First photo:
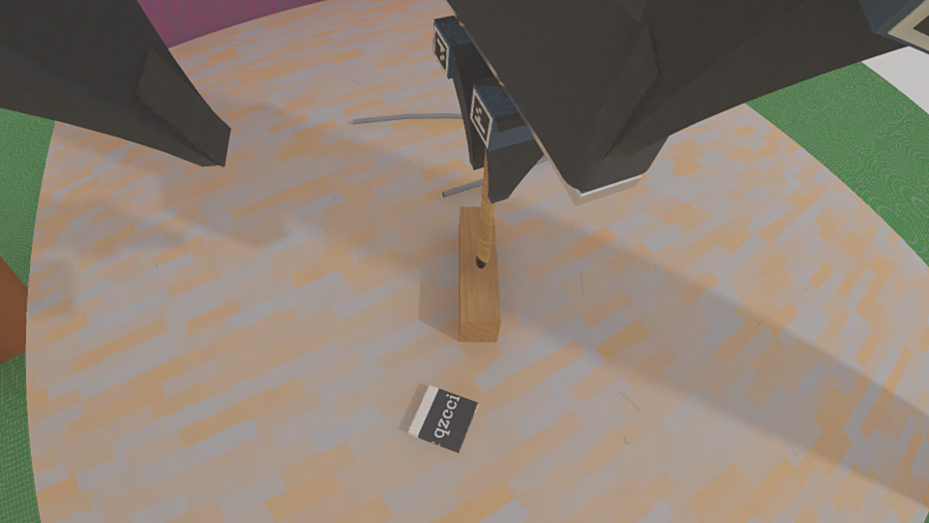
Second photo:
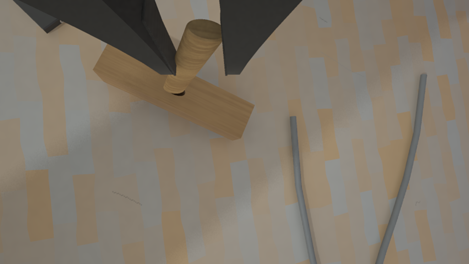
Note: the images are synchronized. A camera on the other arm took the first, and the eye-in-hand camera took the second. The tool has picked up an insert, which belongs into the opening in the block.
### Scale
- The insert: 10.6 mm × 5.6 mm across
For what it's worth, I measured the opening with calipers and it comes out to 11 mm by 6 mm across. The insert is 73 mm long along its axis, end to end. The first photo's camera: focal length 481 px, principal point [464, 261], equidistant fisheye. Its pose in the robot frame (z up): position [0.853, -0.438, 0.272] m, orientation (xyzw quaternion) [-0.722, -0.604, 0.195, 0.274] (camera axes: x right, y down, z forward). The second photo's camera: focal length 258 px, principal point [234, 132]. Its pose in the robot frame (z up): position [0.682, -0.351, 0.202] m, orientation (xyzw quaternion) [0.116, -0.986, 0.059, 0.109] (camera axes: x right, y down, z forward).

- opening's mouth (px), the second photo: [175, 89]
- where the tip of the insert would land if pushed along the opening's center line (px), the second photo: [174, 90]
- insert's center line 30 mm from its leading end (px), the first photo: [486, 214]
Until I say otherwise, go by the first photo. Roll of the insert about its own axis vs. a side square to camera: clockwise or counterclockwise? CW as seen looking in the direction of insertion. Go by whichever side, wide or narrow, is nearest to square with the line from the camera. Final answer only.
counterclockwise
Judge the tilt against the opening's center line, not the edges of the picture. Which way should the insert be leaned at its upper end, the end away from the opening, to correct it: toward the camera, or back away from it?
Toward the camera
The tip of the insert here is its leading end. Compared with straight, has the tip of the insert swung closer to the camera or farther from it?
closer
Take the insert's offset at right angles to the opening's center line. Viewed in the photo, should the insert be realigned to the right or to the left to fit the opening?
Left
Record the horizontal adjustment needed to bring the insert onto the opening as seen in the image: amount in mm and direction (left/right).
1 mm left
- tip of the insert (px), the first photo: [482, 256]
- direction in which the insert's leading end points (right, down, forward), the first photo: [-0.04, 0.72, 0.69]
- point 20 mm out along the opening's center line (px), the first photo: [483, 237]
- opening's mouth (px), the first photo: [480, 260]
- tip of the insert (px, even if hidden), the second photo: [174, 88]
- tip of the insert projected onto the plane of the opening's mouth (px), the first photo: [482, 261]
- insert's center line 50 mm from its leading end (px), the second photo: [191, 57]
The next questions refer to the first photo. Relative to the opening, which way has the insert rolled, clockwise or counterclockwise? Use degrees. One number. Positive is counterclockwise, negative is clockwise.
+23
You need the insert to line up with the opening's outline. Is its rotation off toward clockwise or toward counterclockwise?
It's off toward counterclockwise.
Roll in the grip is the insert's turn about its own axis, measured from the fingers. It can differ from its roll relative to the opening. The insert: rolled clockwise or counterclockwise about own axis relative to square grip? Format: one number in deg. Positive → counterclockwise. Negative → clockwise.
-1
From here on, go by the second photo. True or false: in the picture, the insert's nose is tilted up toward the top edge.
True
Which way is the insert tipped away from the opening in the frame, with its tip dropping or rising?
rising
